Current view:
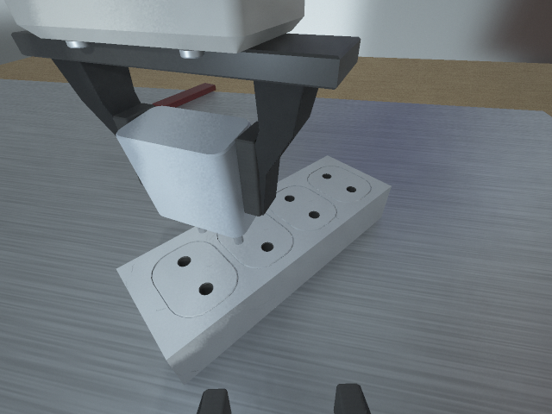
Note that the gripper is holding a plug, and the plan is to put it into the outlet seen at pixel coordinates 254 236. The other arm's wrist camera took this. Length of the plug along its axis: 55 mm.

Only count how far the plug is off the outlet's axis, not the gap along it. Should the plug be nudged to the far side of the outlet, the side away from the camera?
Yes
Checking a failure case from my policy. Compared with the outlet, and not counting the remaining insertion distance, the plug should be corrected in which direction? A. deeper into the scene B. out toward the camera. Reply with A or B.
A
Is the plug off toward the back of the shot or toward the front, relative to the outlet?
Toward the front
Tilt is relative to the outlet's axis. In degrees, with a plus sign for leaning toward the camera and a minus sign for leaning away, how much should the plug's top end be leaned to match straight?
-4°
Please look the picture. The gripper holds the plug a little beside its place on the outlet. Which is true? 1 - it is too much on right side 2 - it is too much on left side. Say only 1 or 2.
2
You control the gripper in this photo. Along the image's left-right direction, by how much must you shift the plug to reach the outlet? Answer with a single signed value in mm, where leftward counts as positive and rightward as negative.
-15.7 mm
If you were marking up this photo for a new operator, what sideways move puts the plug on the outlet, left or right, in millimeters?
Right, 15.7 mm
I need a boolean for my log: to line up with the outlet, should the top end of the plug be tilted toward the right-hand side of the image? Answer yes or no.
yes
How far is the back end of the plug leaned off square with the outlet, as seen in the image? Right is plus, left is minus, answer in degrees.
-4°
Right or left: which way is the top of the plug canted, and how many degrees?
Left, 4 degrees
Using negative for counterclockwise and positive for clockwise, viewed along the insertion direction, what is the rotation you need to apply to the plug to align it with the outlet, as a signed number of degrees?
+25°
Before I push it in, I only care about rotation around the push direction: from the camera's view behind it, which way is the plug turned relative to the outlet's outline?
Counterclockwise
